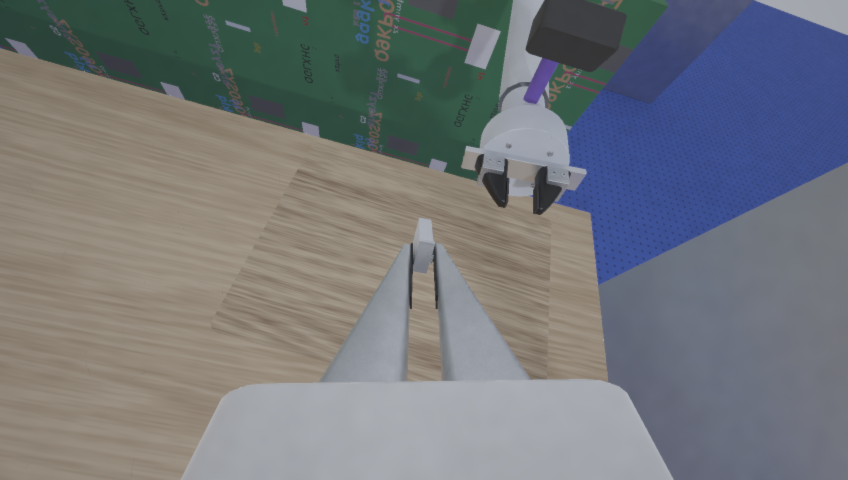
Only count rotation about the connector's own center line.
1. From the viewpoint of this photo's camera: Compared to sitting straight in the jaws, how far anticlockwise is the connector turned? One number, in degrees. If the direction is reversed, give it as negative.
-14

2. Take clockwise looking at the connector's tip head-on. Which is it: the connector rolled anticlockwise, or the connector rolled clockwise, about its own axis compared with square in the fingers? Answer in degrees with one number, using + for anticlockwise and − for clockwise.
14

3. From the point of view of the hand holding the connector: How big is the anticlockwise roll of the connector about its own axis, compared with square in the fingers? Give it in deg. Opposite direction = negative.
-14
